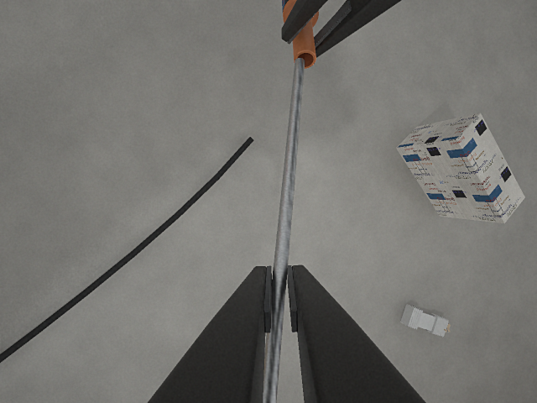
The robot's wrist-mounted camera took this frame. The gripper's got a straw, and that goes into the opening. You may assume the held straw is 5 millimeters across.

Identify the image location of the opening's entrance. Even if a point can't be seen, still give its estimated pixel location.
(305, 60)
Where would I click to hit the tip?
(299, 62)
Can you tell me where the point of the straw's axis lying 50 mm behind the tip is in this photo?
(292, 145)
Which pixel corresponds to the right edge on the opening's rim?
(313, 58)
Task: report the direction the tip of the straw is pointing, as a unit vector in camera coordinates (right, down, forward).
[0.11, -0.89, 0.45]
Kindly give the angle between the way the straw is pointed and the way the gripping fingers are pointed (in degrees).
53.6°
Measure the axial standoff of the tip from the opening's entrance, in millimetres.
2.8 mm
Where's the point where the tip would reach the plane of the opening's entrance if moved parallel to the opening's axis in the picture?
(299, 58)
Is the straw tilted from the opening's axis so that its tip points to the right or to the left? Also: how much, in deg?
right, 7.1°
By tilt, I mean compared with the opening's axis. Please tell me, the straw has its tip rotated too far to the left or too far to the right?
Too far to the right.
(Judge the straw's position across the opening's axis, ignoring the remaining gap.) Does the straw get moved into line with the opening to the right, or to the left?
right
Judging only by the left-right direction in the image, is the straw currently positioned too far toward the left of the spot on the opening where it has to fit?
Yes
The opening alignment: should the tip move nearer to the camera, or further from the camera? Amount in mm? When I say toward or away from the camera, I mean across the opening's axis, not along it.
further, 1.7 mm
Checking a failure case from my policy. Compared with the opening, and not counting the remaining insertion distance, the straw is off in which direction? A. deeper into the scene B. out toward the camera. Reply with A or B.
B
